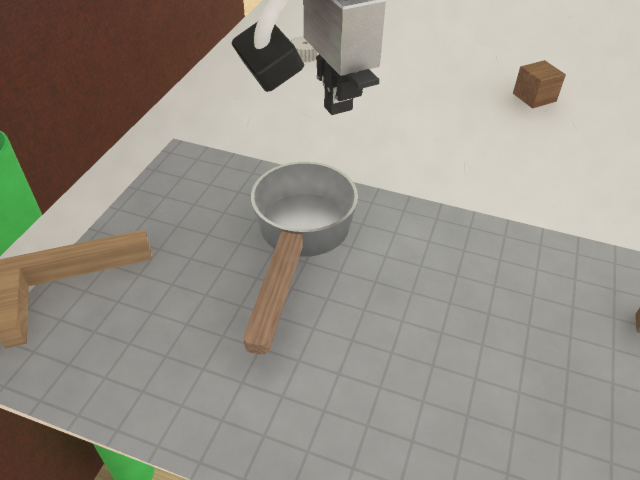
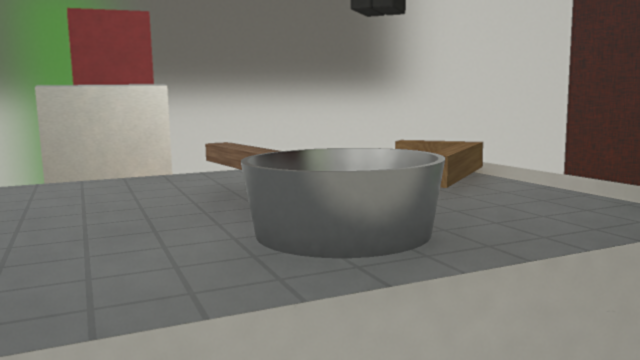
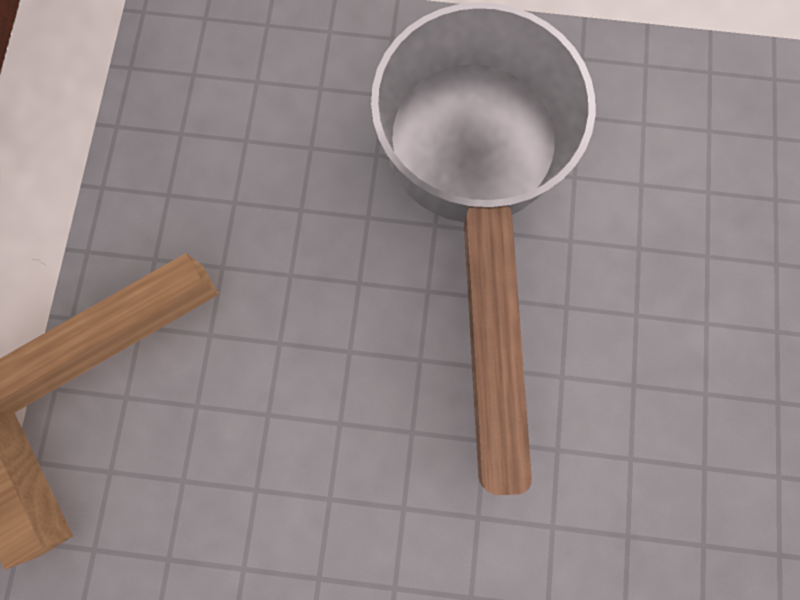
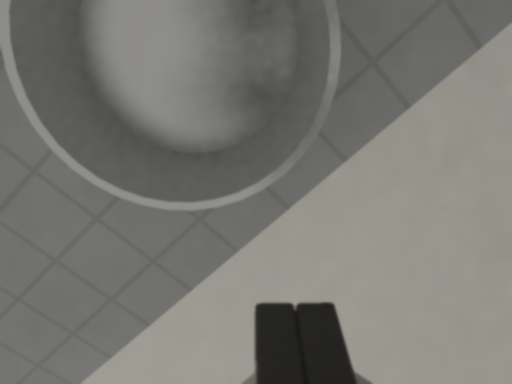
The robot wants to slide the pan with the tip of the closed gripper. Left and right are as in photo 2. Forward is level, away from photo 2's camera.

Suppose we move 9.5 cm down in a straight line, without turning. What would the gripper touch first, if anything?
The pan
